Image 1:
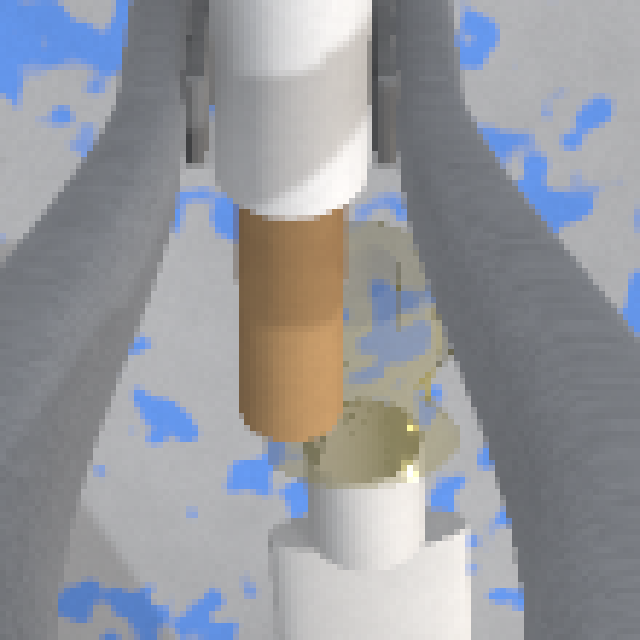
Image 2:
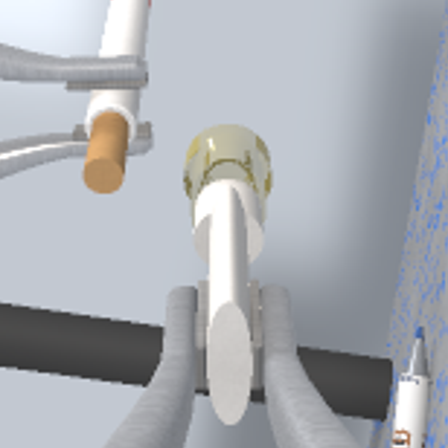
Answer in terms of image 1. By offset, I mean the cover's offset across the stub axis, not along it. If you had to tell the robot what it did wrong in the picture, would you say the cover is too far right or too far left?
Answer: I'd say it's too far right.
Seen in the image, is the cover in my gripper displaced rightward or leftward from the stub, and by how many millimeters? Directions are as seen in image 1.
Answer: Rightward, 5 mm
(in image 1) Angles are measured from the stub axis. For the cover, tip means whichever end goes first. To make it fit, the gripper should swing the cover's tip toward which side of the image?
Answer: Right
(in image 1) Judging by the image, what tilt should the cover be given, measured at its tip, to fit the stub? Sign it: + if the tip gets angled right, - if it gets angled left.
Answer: 4°
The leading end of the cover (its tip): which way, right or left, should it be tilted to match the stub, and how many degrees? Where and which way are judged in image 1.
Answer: Right, 4°
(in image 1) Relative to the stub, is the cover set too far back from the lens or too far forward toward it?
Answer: Too far back from the lens, 24 mm.
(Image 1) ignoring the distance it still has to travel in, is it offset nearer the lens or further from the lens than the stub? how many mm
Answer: further from the lens, 24 mm
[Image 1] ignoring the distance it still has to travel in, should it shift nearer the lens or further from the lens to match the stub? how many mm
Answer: nearer the lens, 24 mm
